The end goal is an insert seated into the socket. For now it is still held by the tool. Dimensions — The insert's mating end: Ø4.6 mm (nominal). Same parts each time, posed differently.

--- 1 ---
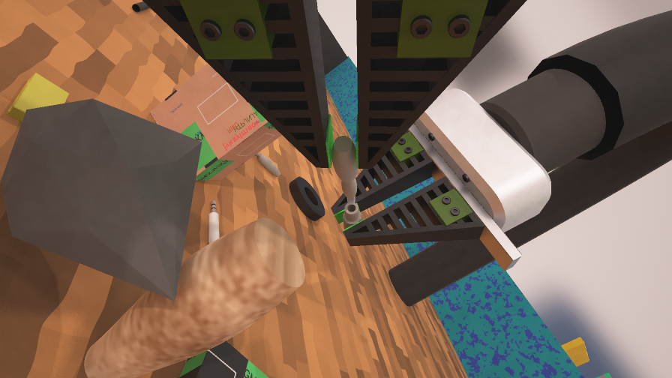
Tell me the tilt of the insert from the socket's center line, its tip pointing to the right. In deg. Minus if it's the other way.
2
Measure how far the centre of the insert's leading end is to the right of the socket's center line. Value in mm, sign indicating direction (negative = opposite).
0.2
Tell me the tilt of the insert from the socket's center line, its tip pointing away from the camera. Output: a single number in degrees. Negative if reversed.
13
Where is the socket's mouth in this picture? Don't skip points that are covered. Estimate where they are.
(351, 208)
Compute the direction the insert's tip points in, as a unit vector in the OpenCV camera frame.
[0.08, 0.32, 0.94]

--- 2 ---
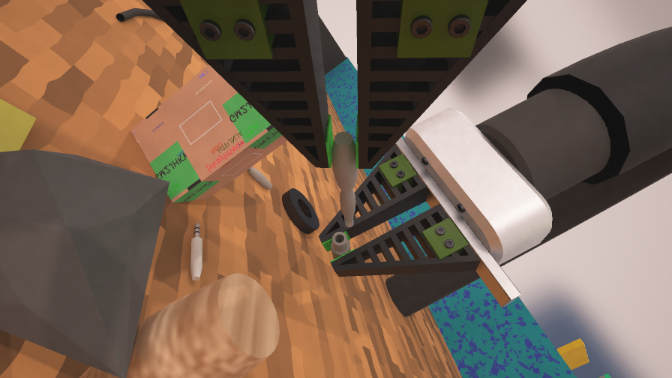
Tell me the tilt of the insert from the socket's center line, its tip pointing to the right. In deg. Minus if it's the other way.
0
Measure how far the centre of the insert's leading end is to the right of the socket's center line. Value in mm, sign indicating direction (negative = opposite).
5.9
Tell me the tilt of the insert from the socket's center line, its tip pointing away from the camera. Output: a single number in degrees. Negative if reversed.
0
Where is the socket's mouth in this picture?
(339, 238)
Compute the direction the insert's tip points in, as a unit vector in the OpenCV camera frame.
[0.06, 0.53, 0.84]

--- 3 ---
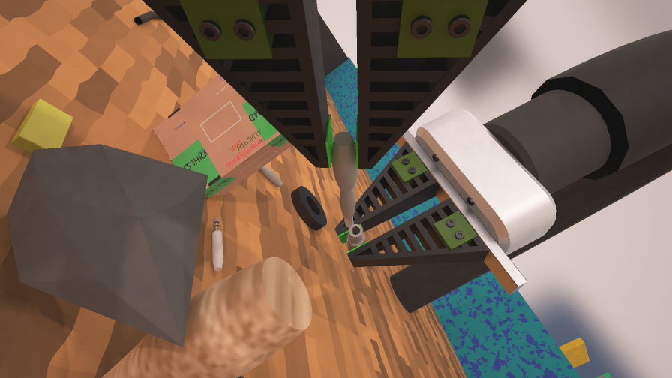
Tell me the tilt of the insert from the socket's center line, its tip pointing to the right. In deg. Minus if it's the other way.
0
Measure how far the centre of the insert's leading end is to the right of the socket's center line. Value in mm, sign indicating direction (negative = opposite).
-3.4
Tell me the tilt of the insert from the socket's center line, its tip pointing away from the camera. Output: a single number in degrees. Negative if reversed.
0
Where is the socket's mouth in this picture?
(355, 230)
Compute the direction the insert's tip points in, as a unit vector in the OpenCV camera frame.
[0.06, 0.53, 0.84]
